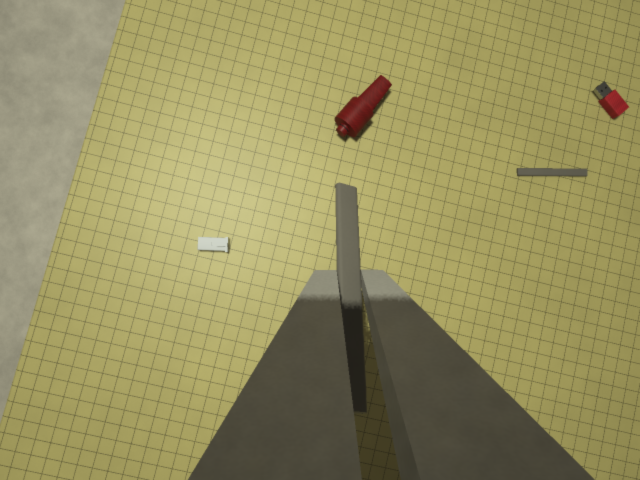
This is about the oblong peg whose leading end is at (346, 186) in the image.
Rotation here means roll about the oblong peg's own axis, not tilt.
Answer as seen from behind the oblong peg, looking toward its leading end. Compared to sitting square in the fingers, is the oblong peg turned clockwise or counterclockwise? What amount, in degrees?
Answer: 23.7° clockwise
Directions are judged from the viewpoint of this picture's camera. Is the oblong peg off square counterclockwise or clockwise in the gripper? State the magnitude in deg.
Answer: 23.7° clockwise
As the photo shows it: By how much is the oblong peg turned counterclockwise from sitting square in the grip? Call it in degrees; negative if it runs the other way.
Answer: -23.7
